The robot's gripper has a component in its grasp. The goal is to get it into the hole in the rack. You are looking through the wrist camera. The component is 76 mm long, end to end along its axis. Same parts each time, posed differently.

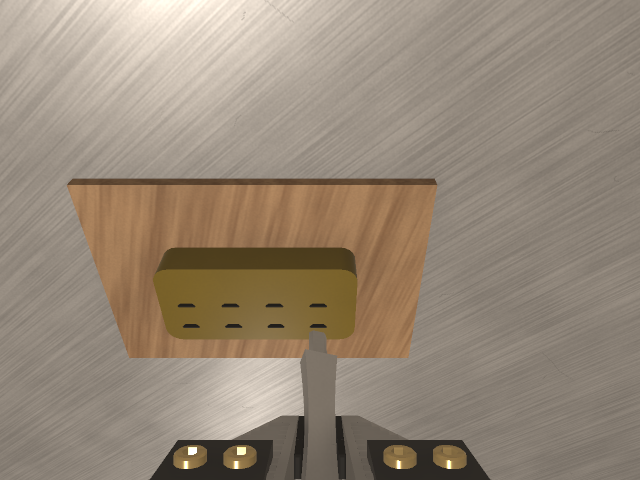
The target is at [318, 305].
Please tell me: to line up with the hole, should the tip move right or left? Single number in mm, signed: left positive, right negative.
0
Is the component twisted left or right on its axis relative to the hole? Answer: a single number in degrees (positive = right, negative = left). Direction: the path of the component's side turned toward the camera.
17
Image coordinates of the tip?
[318, 332]
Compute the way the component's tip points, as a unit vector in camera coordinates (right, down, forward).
[-0.02, -0.54, 0.84]

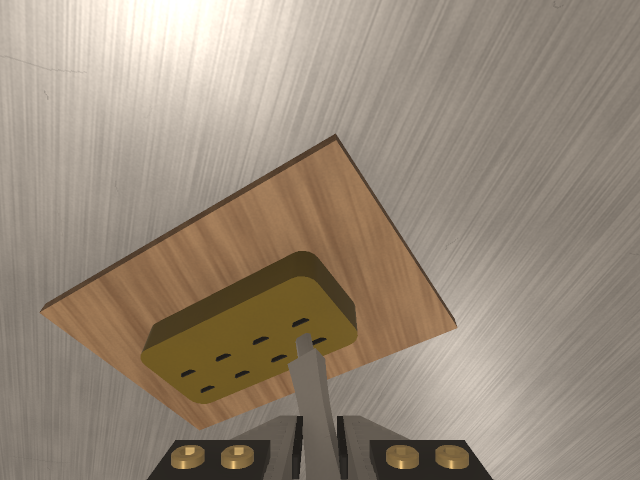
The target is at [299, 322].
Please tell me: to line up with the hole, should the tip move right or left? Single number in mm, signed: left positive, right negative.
1
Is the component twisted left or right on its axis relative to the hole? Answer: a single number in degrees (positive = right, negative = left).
1
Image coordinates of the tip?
[302, 336]
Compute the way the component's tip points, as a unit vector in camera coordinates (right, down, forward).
[-0.15, -0.49, 0.86]

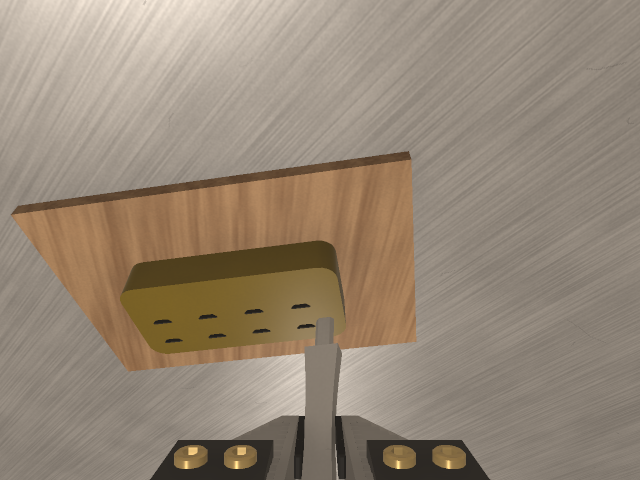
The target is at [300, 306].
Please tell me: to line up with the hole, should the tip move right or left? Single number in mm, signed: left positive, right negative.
8
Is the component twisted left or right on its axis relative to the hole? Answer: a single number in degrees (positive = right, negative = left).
-6
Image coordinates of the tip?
[324, 318]
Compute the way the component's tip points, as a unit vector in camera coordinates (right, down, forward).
[0.04, -0.71, 0.70]

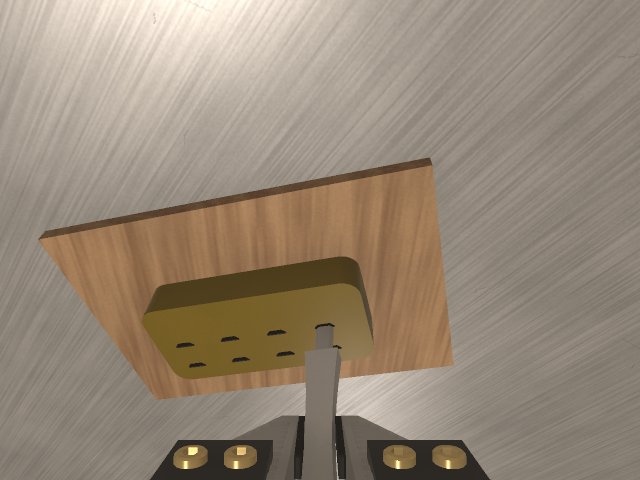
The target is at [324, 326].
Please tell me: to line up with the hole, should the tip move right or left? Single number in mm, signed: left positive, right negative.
0
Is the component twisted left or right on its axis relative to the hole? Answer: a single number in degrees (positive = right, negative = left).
0
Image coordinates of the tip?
[324, 327]
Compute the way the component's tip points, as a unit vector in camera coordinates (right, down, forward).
[0.04, -0.60, 0.80]
